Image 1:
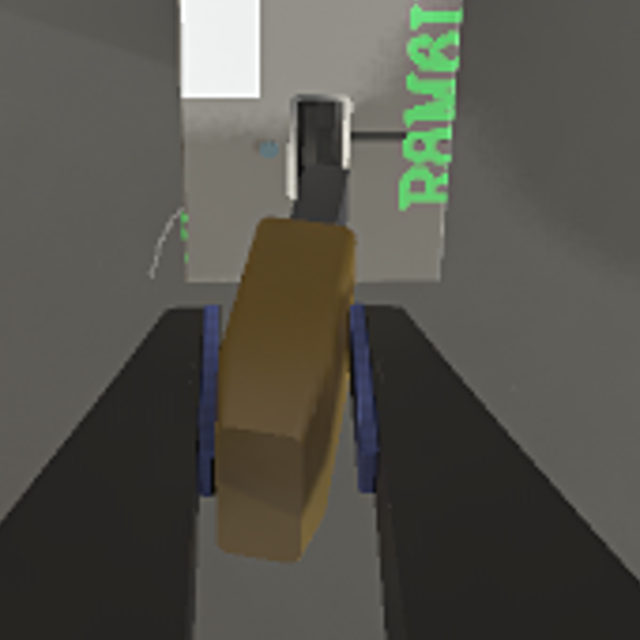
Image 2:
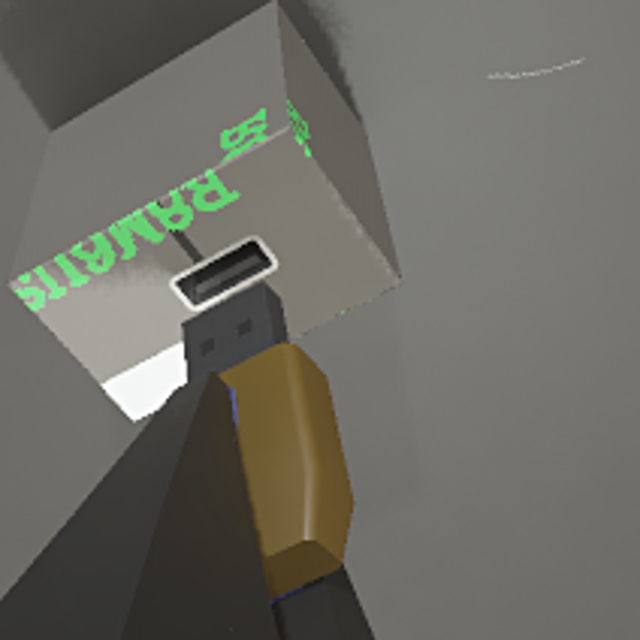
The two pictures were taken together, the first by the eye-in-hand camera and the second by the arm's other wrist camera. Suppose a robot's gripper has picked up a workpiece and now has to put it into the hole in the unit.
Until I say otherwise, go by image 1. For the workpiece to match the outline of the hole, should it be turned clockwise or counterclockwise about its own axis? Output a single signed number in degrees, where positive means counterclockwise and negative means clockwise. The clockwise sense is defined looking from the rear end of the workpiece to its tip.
-0.1
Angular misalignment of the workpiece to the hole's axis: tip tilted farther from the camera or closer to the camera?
farther
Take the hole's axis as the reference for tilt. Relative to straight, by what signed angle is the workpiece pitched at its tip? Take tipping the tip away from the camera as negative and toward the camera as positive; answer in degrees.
-1.7°
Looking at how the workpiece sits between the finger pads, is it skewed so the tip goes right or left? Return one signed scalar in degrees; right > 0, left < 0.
11.5
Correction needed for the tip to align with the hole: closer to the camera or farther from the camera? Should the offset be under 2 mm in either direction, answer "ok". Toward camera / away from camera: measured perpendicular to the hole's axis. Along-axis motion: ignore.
ok
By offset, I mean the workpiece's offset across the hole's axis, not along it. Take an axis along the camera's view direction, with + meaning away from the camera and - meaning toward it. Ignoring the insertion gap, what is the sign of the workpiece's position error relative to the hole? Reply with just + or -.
+
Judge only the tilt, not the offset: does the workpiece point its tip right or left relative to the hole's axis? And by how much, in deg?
right, 11.4°
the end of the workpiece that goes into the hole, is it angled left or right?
right
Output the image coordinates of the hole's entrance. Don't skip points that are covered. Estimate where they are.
[319, 148]
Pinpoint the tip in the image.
[325, 212]
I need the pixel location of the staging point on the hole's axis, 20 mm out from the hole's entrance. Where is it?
[328, 284]
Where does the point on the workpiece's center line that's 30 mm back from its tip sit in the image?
[268, 452]
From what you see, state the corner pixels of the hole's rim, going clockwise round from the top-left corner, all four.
[296, 100], [344, 99], [340, 195], [295, 195]
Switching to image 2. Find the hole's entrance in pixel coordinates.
[223, 273]
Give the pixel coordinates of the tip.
[231, 310]
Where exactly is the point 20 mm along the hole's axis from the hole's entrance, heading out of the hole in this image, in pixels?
[224, 380]
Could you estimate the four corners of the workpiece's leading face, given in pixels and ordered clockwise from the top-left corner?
[180, 321], [263, 278], [282, 298], [200, 340]
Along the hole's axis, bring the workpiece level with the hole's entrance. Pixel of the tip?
[230, 267]
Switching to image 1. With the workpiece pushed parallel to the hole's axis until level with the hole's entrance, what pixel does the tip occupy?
[321, 157]
